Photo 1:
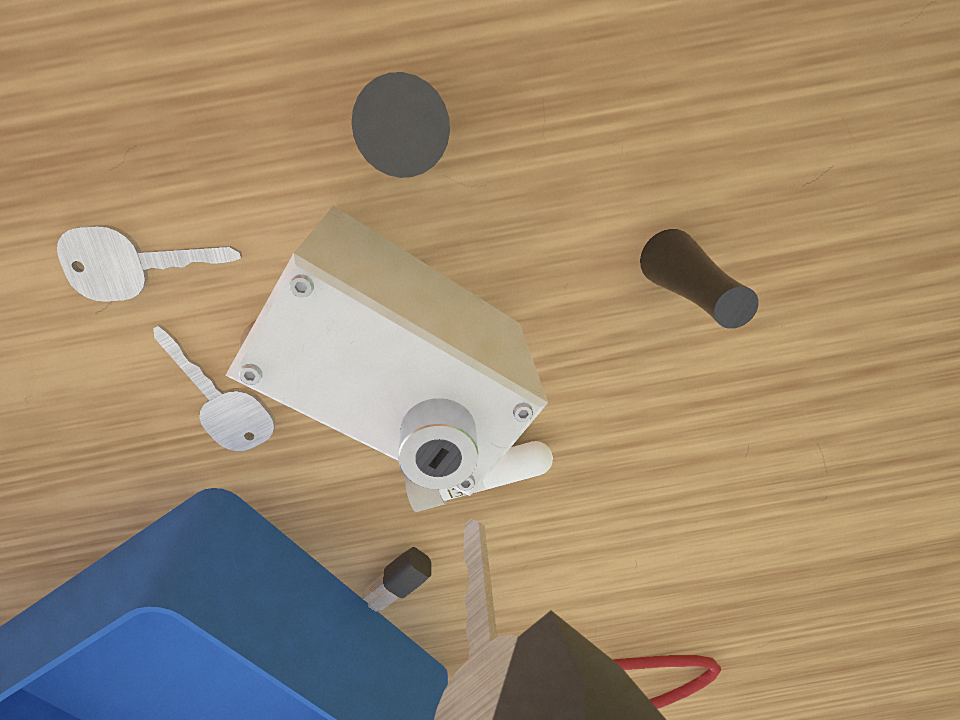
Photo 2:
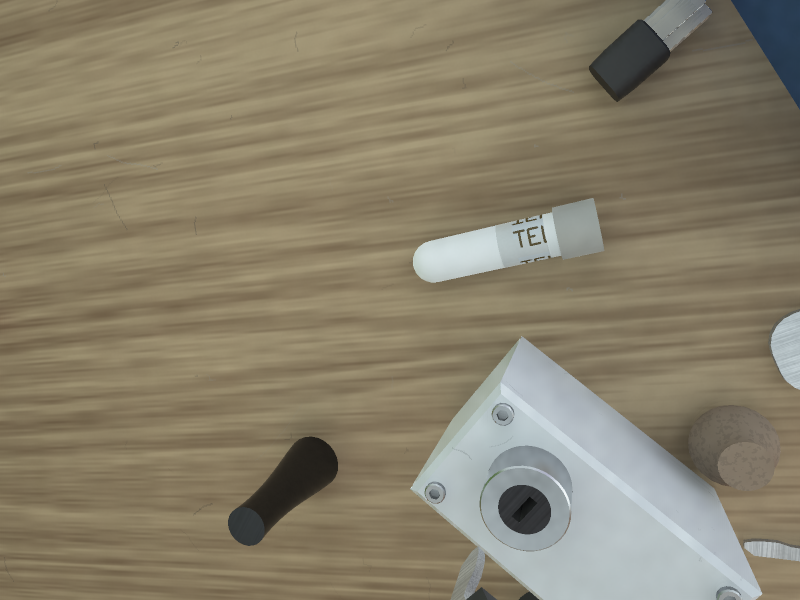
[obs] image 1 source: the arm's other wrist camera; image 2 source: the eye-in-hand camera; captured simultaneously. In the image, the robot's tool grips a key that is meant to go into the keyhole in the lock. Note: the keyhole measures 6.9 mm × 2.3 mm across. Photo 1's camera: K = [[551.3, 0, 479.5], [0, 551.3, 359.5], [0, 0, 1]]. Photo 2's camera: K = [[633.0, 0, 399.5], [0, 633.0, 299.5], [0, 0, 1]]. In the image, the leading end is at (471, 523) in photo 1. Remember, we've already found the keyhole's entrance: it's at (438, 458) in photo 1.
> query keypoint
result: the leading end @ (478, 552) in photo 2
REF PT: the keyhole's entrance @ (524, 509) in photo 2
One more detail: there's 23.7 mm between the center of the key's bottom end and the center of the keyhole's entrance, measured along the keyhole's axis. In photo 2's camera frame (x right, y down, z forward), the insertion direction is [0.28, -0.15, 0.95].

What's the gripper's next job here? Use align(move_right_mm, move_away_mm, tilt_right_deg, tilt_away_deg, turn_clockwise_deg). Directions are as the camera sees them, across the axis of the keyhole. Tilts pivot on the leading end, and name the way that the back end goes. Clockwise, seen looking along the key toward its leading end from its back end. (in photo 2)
align(7.4, -0.2, 0, -1, -6)
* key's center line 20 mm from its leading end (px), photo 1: (477, 593)
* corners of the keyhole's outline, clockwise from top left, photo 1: (442, 447), (449, 451), (435, 469), (428, 465)
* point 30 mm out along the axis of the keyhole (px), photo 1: (439, 541)
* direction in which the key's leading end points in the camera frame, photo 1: [-0.07, -0.43, 0.90]
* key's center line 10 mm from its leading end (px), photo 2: (469, 580)
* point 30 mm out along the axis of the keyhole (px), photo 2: (510, 581)
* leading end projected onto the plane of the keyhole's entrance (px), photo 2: (493, 500)
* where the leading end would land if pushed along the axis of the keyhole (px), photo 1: (466, 460)
